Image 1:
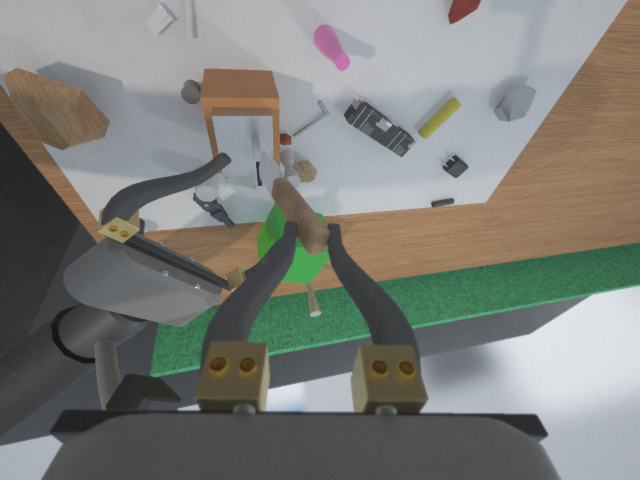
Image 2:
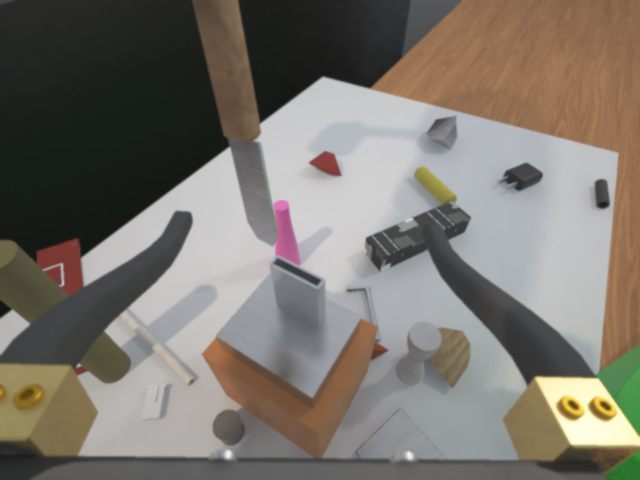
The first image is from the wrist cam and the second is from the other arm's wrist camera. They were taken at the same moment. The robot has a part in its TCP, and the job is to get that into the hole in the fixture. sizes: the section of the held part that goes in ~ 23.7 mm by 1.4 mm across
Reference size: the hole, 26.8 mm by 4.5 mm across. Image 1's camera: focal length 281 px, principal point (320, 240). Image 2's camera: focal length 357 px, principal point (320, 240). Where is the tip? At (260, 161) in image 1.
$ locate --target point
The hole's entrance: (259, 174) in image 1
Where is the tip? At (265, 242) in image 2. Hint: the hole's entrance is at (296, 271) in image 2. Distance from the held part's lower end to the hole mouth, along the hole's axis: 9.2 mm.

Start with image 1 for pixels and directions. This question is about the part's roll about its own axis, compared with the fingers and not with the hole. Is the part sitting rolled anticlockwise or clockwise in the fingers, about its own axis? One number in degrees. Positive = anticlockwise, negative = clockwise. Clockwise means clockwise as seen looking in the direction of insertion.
-11
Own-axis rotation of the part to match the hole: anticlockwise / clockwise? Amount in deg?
Anticlockwise, 13 degrees
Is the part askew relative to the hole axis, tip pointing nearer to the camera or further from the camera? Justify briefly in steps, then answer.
Tip at (260, 161)
50 mm back along its center line: (278, 186)
If it were straight, that would be at (265, 200)
The difference has a component of 11.3 px nearer to the camera
At about 1.1 px/mm, that's 11.3 / 1.1 = 10.3 mm
Its tail end leans asin(10.3 / 50) = 12° that way, so its tip points further from the camera
So: Further
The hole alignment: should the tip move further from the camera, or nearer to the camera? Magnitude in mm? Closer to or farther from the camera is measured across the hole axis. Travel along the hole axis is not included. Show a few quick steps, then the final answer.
Image 1: tip at (260, 161), hole at (259, 174)
Image 2: tip at (265, 242), hole at (296, 271)
Let g be the gap along the axis, d the offset away from image 1's camera, and s the offset to the right in image 1
s ≈ 2.3 mm
In image 1 it looks -10.3 mm out along the axis: 0.59 g + 0.81 d - 0.01 s = -10.3
In image 2 it looks 16.2 mm out along the axis: 0.6 g - 0.47 d + 0.65 s = 16.2
Solving: g = 9.3 mm, d = -19.4 mm
So: Further, 19.4 mm
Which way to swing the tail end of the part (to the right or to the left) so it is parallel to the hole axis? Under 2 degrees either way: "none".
Left
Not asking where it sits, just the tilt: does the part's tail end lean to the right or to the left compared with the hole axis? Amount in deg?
Right, 12 degrees
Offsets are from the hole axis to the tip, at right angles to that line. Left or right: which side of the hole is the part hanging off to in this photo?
right
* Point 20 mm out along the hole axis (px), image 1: (260, 188)
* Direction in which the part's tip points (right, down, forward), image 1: [-0.41, -0.56, 0.72]
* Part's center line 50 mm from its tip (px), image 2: (244, 143)
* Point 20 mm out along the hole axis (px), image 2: (294, 245)
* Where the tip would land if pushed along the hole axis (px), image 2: (267, 253)
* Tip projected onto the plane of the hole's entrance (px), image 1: (259, 155)
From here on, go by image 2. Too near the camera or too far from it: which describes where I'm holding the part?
Too far from it.
